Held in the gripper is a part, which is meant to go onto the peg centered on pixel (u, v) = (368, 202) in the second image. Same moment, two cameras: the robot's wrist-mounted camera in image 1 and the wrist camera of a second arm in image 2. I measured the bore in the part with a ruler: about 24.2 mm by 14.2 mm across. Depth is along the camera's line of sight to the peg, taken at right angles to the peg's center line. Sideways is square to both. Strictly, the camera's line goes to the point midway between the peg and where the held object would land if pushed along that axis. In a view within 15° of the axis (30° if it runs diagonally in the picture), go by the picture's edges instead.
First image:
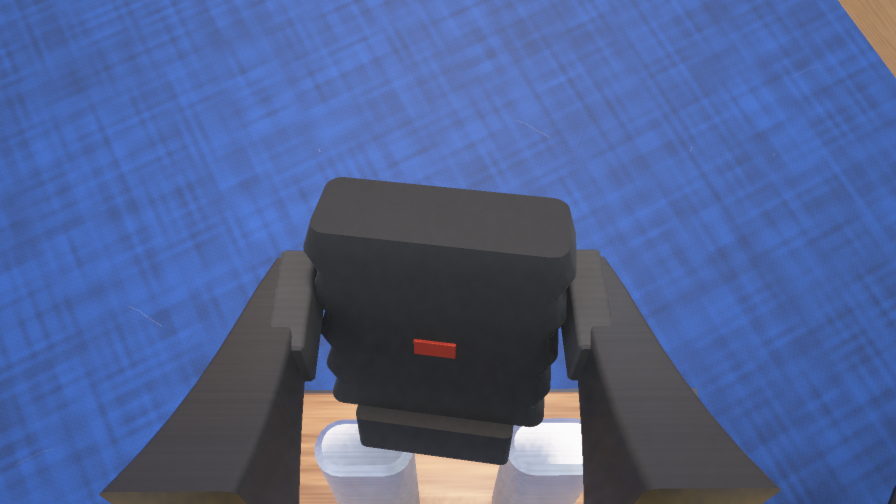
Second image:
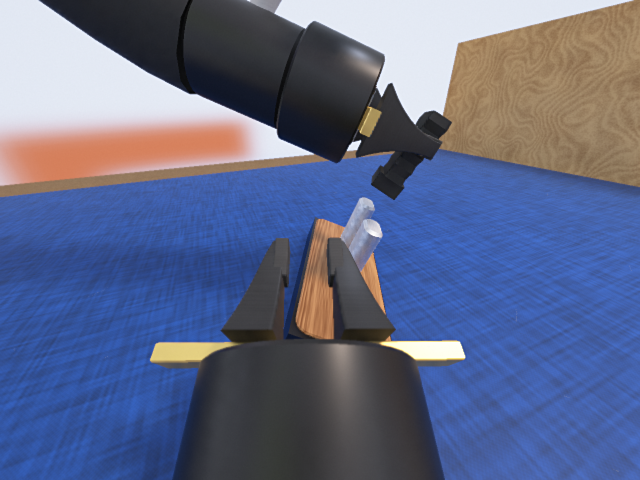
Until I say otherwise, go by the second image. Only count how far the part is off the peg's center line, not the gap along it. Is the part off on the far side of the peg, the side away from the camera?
No

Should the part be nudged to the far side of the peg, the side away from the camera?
Yes

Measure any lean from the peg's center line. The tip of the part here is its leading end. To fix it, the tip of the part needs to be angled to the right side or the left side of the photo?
It needs to be angled to the right side.

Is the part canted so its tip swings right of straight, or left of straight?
Left

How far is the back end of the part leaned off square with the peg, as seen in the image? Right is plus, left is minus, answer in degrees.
9°

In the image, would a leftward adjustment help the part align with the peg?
Yes

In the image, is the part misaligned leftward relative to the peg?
No

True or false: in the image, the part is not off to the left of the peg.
True
